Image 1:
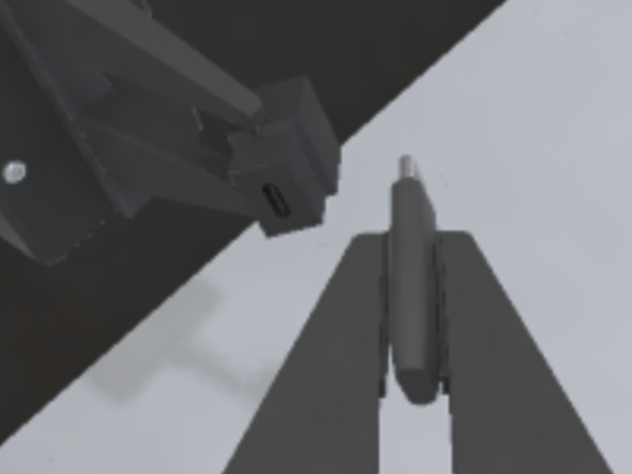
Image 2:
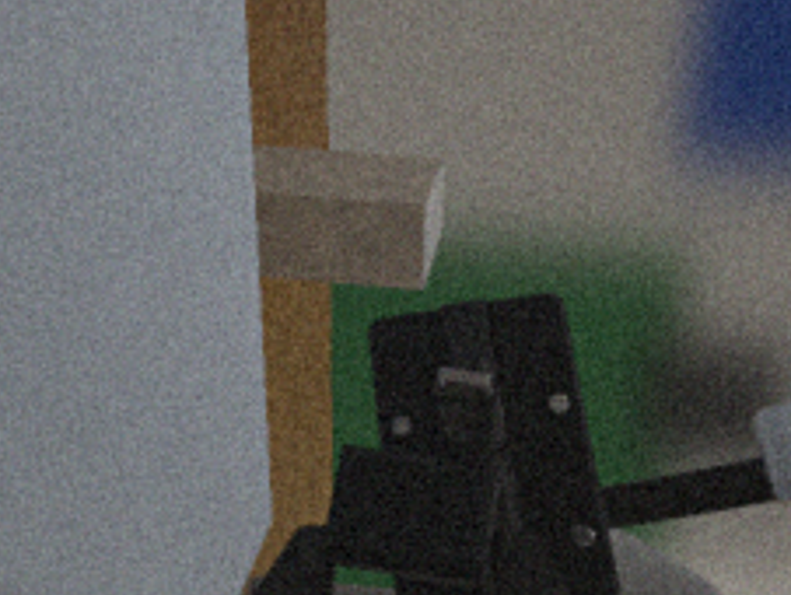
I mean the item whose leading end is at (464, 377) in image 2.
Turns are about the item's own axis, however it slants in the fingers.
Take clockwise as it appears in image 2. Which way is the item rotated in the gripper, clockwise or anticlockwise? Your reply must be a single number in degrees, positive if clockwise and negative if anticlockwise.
19
